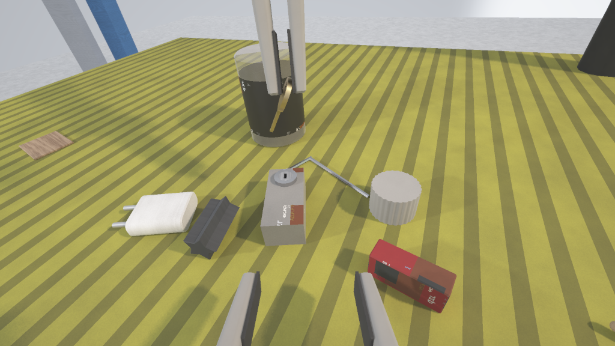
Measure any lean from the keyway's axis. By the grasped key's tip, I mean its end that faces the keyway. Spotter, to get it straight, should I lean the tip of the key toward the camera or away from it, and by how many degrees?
Toward the camera, 6°

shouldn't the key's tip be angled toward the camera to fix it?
yes

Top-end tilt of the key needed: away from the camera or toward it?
The top end needs tilting 6° away from the camera.

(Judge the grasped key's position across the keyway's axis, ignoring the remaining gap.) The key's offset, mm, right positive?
-5.2 mm

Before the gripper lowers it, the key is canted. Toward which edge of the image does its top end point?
Right
